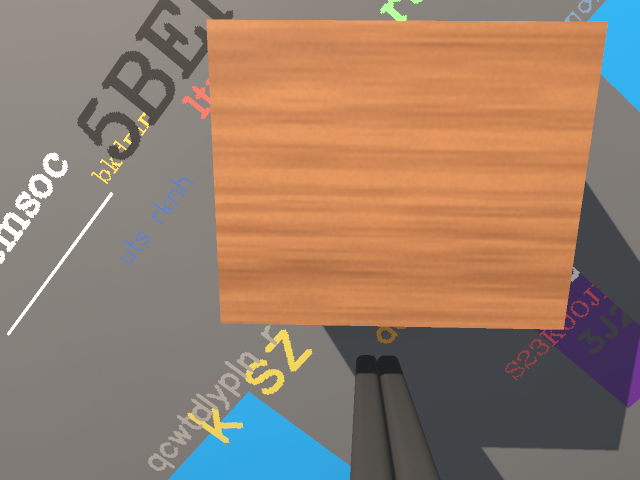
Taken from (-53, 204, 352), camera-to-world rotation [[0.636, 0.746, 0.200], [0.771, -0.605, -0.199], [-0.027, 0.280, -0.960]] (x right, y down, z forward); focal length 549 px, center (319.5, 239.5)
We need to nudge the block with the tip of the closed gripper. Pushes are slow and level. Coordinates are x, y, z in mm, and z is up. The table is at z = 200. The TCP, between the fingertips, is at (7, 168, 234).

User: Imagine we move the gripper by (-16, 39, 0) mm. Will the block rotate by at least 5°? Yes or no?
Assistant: Yes

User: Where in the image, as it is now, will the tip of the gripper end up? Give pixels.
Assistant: (473, 232)

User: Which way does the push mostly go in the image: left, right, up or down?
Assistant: up

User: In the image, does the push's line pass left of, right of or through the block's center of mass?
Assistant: Right of it

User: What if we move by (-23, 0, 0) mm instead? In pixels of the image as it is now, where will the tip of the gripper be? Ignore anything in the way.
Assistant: (316, 313)

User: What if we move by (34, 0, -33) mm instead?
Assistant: (435, 400)
